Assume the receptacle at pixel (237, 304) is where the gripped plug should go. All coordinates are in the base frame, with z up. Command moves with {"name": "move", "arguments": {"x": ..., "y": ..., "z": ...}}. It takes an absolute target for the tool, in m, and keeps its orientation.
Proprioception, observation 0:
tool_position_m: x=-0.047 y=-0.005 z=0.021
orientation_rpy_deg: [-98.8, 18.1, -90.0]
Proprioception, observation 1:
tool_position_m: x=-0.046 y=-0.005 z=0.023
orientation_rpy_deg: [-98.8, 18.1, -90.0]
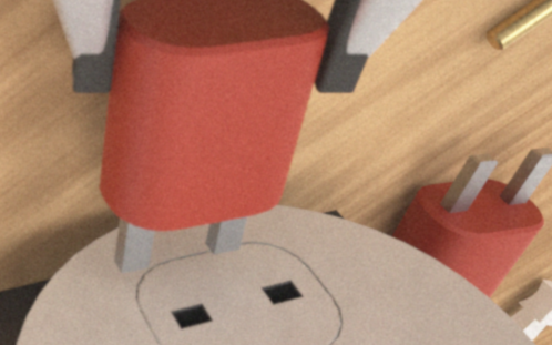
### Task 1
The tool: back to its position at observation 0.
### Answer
{"name": "move", "arguments": {"x": -0.047, "y": -0.005, "z": 0.021}}
